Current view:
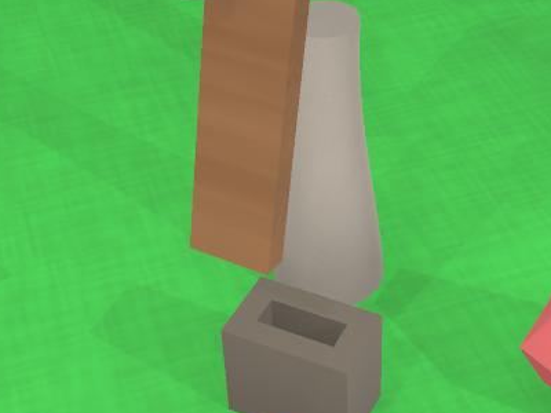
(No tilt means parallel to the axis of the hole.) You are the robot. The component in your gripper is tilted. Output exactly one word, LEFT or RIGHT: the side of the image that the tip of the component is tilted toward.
LEFT
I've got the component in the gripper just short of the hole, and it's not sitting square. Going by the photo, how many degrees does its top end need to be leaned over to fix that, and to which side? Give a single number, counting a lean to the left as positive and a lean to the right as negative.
7.7°
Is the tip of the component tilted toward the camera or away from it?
toward
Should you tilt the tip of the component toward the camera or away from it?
away
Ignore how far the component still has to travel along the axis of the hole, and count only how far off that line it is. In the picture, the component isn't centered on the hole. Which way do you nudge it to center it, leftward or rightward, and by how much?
Rightward, 15.0 mm
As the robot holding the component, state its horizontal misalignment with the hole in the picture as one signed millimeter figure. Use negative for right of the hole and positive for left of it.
+15.0 mm
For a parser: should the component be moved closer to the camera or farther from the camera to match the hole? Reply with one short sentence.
It should be moved farther from the camera.
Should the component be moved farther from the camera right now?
Yes
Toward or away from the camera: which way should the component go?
Away from the camera
